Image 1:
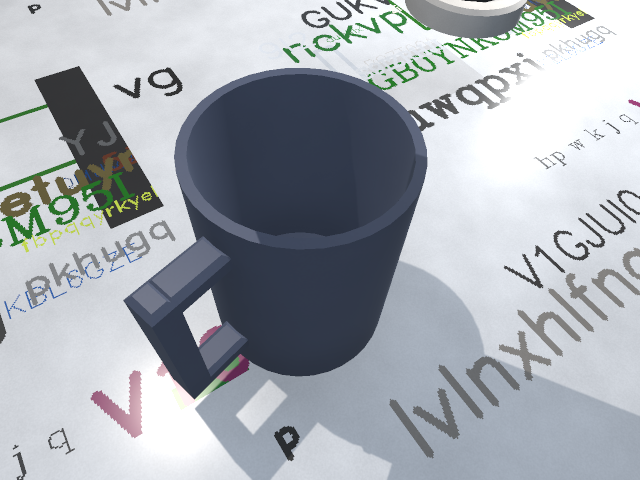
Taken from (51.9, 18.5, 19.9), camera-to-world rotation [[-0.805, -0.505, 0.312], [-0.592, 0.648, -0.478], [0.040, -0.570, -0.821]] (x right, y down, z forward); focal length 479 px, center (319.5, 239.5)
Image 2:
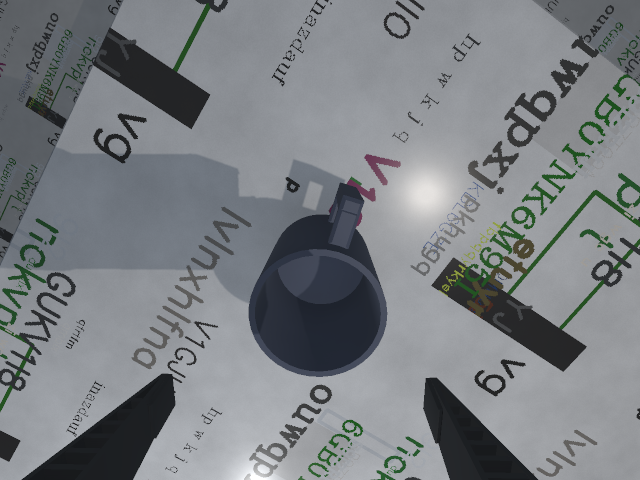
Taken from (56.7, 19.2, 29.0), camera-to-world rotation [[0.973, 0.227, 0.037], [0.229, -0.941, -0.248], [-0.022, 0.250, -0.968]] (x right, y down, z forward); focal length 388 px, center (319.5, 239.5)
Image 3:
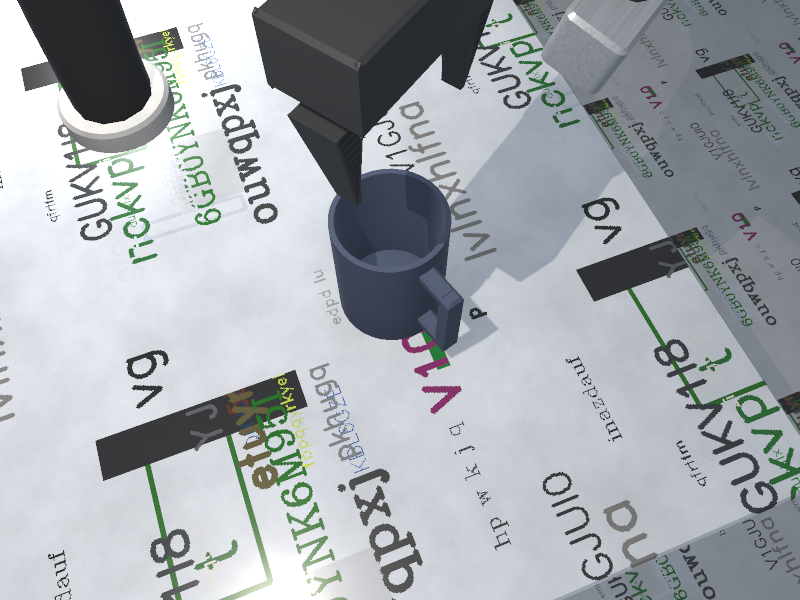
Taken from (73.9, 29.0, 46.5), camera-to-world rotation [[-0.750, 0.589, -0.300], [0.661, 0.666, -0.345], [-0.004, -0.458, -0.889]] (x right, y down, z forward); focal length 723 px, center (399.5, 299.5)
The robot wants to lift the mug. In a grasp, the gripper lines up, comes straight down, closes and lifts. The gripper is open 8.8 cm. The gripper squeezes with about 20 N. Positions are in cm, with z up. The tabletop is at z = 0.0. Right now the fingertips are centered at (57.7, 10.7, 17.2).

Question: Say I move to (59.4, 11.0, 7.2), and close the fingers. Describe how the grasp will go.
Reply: A finger hits the mug on the way in.

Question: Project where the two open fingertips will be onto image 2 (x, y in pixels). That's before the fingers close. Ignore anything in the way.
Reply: (266, 288) and (413, 289)
